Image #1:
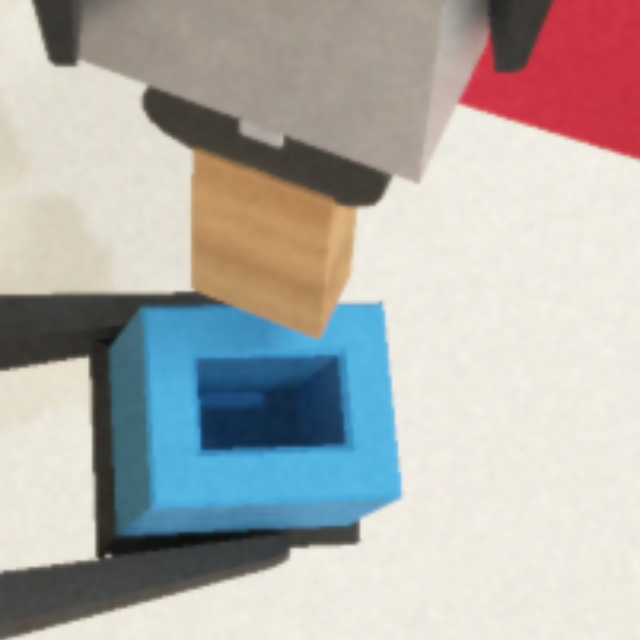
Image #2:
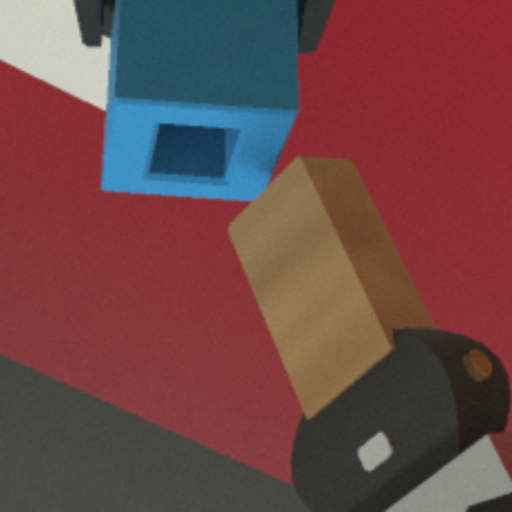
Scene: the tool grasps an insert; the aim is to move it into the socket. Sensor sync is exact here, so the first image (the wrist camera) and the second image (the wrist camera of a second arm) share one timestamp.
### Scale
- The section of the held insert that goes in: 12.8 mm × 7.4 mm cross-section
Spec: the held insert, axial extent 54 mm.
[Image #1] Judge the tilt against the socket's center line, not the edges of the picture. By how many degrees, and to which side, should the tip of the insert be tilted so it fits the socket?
11° to the left
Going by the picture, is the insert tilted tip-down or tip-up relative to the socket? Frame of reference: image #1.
tip-down
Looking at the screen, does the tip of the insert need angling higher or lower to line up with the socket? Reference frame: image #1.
Higher
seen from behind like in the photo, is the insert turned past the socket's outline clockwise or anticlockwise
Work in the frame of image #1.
clockwise
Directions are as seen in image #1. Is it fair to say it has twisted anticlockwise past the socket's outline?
No
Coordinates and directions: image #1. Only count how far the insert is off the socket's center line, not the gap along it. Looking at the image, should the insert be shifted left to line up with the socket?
No
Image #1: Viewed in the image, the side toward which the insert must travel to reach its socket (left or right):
Right
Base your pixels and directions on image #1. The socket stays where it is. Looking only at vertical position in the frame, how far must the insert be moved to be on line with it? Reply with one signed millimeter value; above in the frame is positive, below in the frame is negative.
-9.8 mm
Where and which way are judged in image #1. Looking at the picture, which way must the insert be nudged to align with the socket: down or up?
Down
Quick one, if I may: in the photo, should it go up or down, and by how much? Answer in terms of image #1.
Down, 9.8 mm
